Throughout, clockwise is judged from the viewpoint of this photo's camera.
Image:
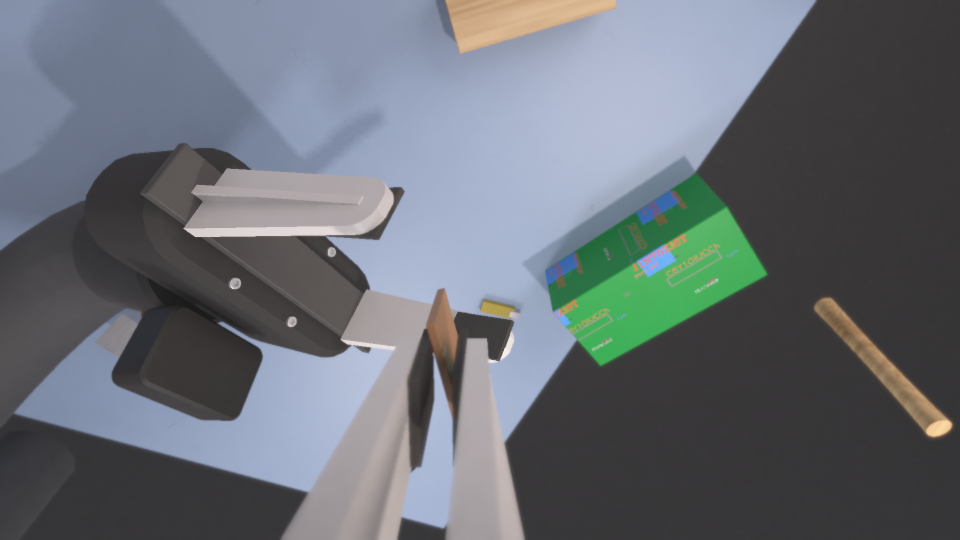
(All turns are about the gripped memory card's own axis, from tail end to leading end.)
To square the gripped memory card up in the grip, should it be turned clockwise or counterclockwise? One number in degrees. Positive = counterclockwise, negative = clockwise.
-14
